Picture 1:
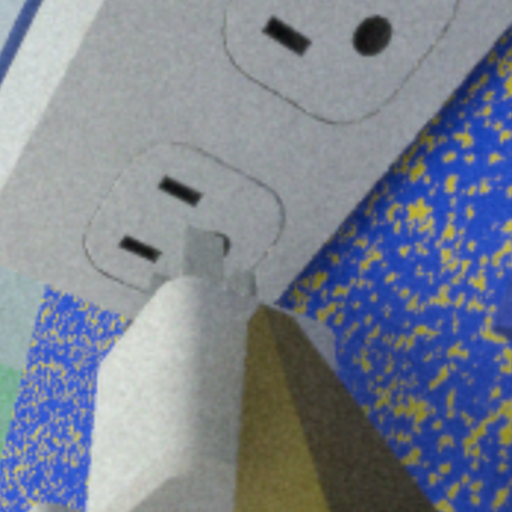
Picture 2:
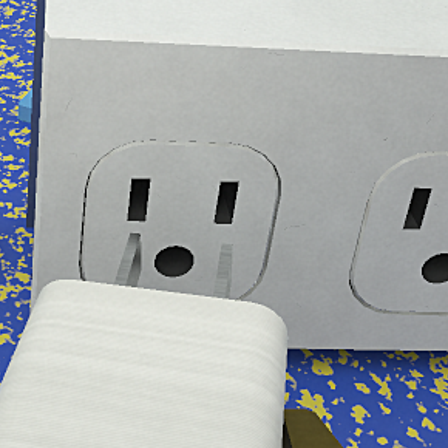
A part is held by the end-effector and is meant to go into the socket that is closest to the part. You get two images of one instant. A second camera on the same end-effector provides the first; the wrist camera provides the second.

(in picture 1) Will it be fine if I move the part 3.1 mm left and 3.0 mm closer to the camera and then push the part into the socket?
Not yet. Tilt the part's tail end 10° right and 11° closer to the camera, pivoting on its tip. Turn it 6° clockwise, as seen from its tail end. Then make that move, and slide it straight in.
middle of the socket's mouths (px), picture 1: (185, 233)
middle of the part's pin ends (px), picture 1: (212, 265)
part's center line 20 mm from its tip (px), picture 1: (212, 366)
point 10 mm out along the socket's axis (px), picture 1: (193, 268)
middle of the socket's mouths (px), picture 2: (178, 230)
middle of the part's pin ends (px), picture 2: (180, 284)
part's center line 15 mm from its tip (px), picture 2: (163, 363)
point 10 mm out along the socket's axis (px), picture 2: (187, 277)
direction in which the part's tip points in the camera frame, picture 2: [0.20, -0.42, 0.89]
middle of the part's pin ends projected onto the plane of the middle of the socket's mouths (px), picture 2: (175, 253)
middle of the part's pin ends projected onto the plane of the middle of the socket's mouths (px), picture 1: (206, 243)
